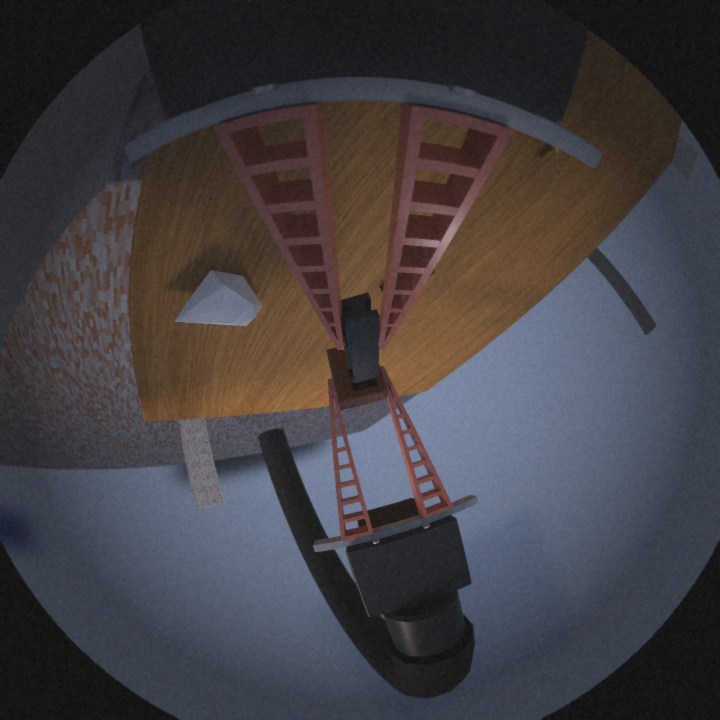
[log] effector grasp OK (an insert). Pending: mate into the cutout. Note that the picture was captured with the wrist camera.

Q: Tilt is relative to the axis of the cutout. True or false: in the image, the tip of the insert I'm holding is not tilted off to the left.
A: True

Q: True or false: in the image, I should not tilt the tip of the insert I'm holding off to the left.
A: False

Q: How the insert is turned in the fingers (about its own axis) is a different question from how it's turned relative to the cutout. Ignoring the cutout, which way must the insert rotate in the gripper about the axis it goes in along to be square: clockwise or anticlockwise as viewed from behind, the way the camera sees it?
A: clockwise
